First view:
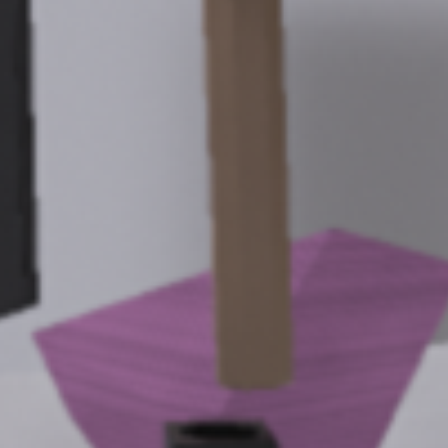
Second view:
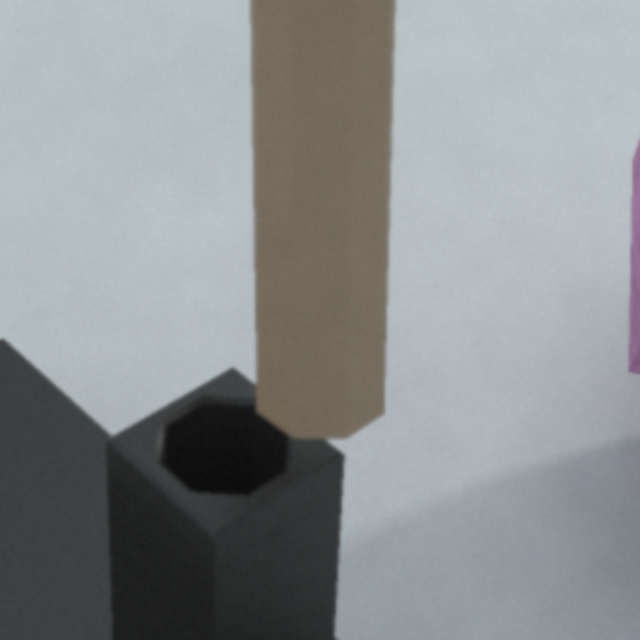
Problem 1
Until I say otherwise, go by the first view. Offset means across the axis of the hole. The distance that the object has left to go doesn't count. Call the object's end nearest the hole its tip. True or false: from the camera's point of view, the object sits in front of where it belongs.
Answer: False
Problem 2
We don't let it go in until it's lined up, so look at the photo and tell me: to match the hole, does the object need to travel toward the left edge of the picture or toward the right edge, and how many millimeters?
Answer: Toward the left edge, 5 mm
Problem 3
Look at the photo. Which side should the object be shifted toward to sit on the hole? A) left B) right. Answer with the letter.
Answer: A
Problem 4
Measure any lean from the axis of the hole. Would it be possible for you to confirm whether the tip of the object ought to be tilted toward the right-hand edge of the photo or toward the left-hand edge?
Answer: It ought to be tilted toward the left-hand edge.
